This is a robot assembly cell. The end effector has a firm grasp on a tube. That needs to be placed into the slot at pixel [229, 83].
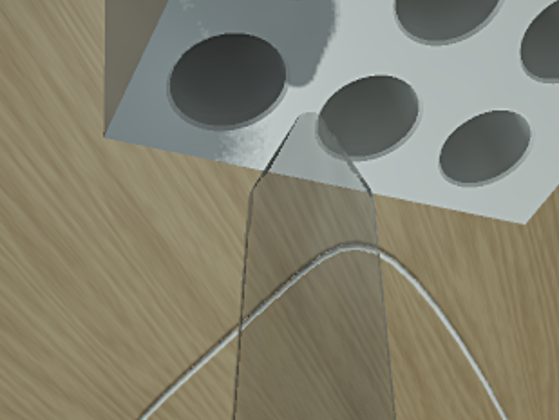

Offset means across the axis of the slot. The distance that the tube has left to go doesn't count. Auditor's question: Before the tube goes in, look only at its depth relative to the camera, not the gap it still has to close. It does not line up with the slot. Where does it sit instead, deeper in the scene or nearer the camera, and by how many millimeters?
Deeper in the scene, 8.1 mm
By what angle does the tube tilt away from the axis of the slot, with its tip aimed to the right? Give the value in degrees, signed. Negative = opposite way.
13
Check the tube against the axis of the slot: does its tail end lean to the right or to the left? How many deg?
13° left
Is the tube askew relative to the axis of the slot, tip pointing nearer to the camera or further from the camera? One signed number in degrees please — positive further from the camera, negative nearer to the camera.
-1
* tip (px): (309,121)
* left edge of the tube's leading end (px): (296,123)
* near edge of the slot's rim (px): (214,38)
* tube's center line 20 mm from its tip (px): (311,212)
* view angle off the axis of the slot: 40°
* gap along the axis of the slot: 7.3 mm
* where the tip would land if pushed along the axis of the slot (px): (301,96)
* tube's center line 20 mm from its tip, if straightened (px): (338,204)
